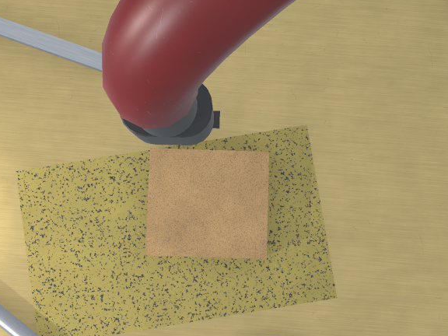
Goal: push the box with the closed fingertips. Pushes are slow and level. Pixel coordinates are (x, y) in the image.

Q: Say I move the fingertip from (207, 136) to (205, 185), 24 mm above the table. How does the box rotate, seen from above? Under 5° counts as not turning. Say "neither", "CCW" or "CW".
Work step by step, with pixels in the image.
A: In the image, it goes mostly down.
The center of mass is at (208, 203).
The push's line passes through the center of mass.
Pushing down, through the center of mass, slides it with almost no turn.
Answer: neither
